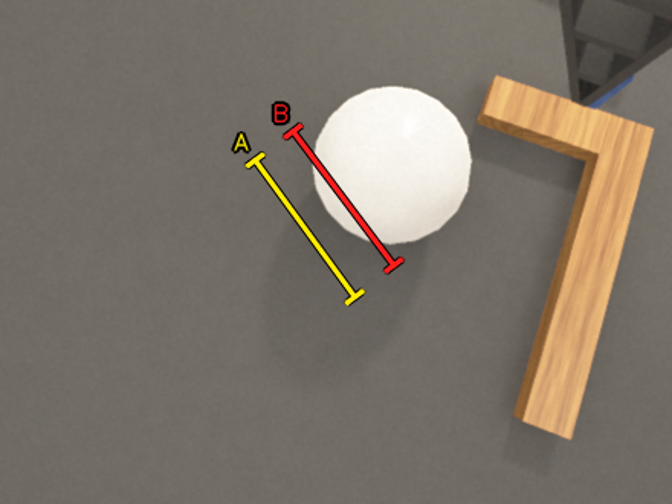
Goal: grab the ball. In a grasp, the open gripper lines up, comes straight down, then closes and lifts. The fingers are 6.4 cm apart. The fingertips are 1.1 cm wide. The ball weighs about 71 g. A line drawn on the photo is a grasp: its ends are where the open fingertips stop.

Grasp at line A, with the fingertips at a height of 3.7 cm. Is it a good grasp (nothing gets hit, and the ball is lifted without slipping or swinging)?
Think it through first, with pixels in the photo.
Open fingertips: [255, 160] and [354, 296]
Way in: clear.
Between the pads: nothing. They close 0.7 cm to the side of it.
Answer: No
